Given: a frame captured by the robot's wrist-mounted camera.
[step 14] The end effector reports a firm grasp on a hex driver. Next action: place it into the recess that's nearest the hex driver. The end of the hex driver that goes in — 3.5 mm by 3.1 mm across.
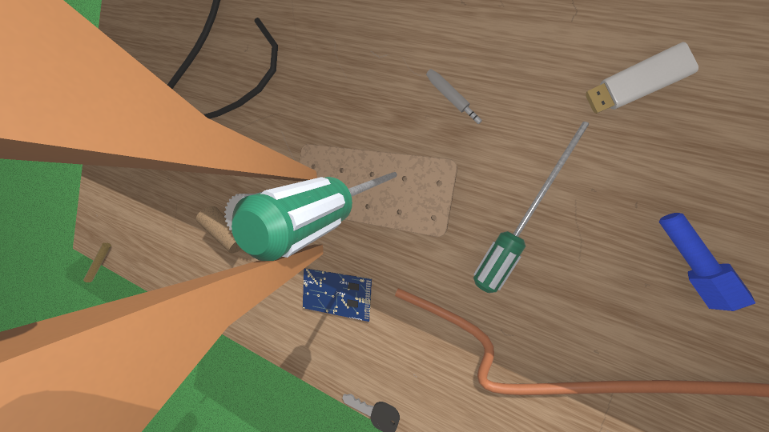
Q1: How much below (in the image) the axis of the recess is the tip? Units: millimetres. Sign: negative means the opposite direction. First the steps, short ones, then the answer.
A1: Tip at [394, 174], recess at [404, 178]
Gap along the axis ≈ 29.3 mm
Pushed straight in, it lands at [405, 177]
Its miss has a component of 0.9 px toward the top of the picture
Scale that way ≈ 1.41 px/mm
Offset = 0.9 / 1.41 = 0.6 mm
Final answer: -0.6

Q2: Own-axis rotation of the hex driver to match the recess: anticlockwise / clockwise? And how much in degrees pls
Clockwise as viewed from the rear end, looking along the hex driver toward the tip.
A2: Unclear from this view: probably between 21° clockwise and 27° anticlockwise. I'd look again from closer, or from another side.

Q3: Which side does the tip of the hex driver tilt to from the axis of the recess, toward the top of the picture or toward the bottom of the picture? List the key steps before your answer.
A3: Tip at [394, 174]
50 mm back along its center line: [362, 187]
If it were straight, that would be at [365, 165]
The difference has a component of 21.3 px toward the bottom of the picture
At about 2.25 px/mm, that's 21.3 / 2.25 = 9.5 mm
Its rear end leans asin(9.5 / 50) = 11° that way, so its tip points toward the top of the picture
Final answer: Up

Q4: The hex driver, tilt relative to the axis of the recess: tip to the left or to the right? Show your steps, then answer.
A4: Tip at [394, 174]
50 mm back along its center line: [362, 187]
If it were straight, that would be at [365, 165]
The difference has a component of 3.8 px to the left
At about 2.09 px/mm, that's 3.8 / 2.09 = 1.8 mm
Its rear end leans asin(1.8 / 50) = 2° that way, so its tip points to the right
Final answer: Right

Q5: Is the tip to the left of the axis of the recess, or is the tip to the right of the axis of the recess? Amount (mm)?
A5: 0.5 mm right

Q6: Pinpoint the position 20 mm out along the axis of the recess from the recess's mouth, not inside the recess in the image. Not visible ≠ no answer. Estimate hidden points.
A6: [397, 176]

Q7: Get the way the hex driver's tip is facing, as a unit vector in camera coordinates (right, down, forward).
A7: [0.33, -0.26, 0.91]
